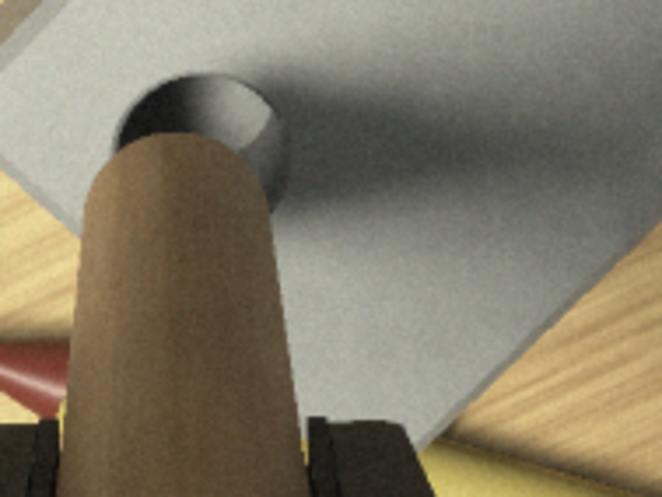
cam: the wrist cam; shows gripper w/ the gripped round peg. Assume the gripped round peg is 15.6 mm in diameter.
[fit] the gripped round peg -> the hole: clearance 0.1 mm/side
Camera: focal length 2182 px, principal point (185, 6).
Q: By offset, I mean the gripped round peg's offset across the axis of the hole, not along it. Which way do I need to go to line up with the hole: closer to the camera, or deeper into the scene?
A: Deeper into the scene.
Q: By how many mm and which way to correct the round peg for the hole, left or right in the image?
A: 2 mm right
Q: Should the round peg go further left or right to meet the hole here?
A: right
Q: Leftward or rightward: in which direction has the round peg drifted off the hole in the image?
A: Leftward
